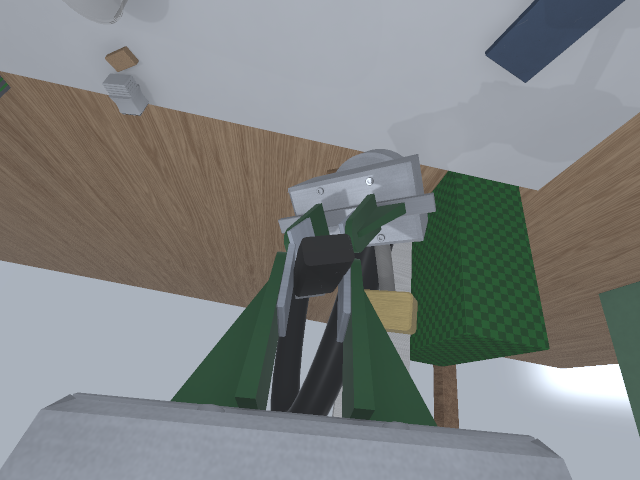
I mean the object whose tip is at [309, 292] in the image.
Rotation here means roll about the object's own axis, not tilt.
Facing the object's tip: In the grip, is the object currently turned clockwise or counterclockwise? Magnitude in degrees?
Clockwise, 15°
